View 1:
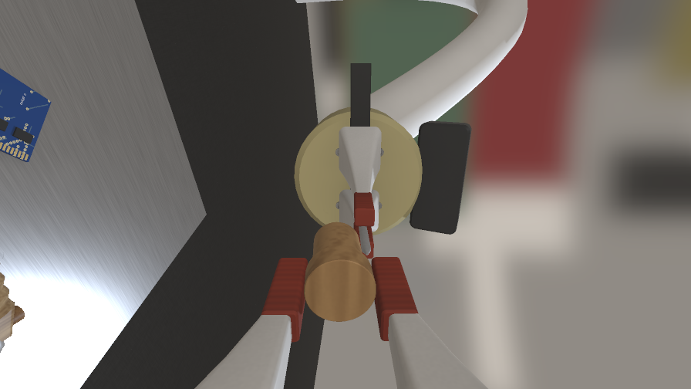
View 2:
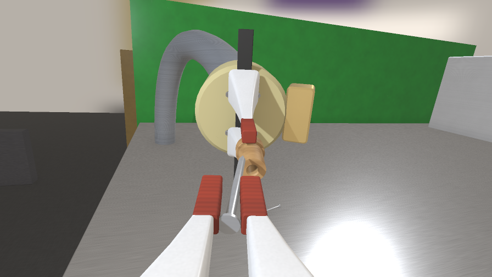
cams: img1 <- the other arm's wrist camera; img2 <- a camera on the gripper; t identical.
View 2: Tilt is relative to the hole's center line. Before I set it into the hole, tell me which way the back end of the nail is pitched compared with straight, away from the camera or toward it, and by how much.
Toward the camera by 5°

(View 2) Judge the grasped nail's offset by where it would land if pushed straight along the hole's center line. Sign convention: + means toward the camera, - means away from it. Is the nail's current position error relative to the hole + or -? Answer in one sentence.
The error is +.

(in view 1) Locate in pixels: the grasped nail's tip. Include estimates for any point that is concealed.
(367, 254)

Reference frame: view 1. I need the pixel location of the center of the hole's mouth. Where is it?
(336, 243)

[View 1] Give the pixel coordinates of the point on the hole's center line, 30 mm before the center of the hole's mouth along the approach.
(333, 207)

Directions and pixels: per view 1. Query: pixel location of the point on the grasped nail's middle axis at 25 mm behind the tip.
(363, 230)

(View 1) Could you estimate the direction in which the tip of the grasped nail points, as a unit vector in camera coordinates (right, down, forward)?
[-0.02, 0.20, -0.98]

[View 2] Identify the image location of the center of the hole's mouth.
(252, 170)

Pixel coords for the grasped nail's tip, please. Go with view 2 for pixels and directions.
(242, 155)

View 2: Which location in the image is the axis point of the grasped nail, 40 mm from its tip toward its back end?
(231, 209)

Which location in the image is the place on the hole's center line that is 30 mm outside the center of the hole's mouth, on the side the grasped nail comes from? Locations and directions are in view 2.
(259, 212)

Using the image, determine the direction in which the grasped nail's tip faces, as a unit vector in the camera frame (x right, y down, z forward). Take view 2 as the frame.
[0.09, -0.36, 0.93]

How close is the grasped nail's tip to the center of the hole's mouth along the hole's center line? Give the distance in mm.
2.4 mm

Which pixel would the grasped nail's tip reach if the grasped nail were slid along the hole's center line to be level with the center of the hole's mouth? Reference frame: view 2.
(242, 153)

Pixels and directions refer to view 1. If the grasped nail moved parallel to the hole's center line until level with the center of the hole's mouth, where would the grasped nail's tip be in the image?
(368, 258)

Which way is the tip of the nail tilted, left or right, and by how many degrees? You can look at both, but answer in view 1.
Left, 3 degrees

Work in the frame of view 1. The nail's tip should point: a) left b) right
b
